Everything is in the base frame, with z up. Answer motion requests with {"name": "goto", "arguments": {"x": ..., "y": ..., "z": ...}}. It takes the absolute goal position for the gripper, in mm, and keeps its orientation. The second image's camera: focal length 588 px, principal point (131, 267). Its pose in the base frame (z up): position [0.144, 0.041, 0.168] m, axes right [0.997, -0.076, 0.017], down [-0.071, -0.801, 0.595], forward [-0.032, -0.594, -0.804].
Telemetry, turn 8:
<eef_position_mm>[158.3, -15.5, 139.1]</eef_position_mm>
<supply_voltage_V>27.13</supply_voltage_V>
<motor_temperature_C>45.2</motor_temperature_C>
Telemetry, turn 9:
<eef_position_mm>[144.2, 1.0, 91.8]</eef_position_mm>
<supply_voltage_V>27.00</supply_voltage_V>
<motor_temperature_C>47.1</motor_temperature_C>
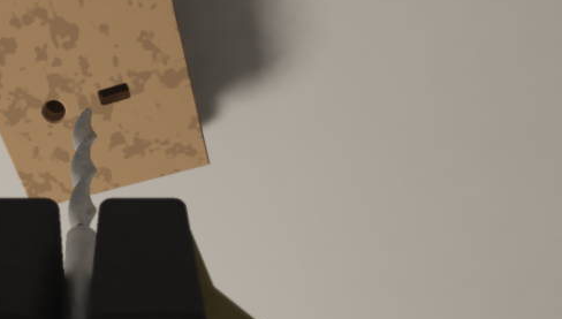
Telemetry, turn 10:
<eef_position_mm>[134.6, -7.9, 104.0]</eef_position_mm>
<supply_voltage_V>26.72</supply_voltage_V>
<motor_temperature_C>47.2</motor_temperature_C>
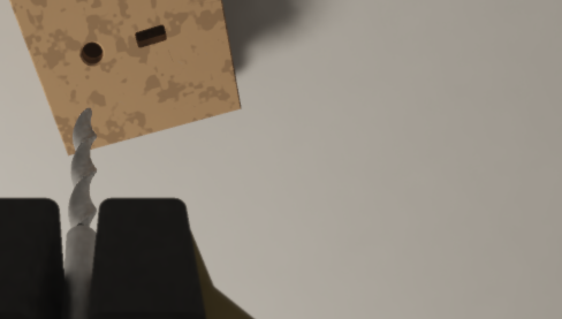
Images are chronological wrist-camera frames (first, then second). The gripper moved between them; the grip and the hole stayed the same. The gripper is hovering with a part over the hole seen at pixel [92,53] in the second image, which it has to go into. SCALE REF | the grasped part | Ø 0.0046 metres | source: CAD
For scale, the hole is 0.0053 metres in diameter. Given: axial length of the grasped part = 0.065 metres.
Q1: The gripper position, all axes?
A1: [134.6, -7.9, 104.0]

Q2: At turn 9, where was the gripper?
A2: [144.2, 1.0, 91.8]

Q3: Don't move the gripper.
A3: {"name": "goto", "arguments": {"x": 134.6, "y": -7.9, "z": 104.0}}
